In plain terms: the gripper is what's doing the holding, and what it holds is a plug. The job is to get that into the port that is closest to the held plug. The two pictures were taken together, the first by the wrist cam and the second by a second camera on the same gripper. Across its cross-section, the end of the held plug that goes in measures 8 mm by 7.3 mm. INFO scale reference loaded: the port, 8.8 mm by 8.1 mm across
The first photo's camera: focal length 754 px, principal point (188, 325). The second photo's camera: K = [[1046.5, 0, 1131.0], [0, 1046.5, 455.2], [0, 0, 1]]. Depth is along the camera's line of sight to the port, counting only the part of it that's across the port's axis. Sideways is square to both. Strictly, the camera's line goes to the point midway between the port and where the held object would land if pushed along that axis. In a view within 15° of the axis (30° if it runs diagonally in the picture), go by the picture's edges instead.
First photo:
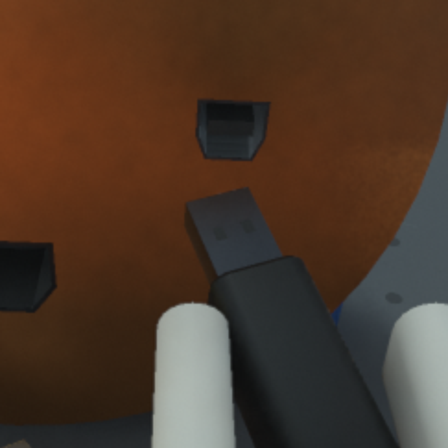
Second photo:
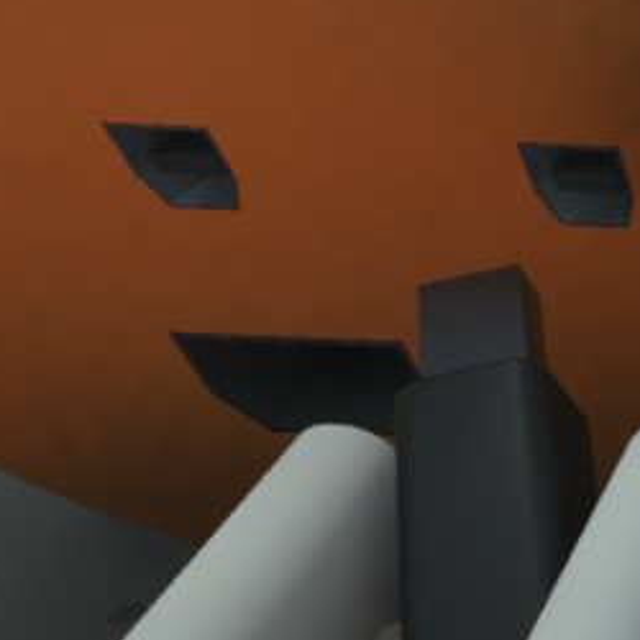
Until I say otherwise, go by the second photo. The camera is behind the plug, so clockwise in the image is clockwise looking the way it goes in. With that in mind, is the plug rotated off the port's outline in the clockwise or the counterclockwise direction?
It's rotated off in the counterclockwise direction.

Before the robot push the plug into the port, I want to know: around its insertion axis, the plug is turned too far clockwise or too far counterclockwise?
Too far counterclockwise

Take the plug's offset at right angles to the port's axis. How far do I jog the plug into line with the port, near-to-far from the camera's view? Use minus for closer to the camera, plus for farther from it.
-3.3 mm

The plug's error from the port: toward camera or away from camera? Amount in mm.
Away from camera, 3.3 mm.

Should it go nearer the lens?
Yes

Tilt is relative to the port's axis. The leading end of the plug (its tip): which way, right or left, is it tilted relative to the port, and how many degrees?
Left, 26°

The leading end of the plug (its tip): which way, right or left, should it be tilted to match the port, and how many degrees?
Right, 26°
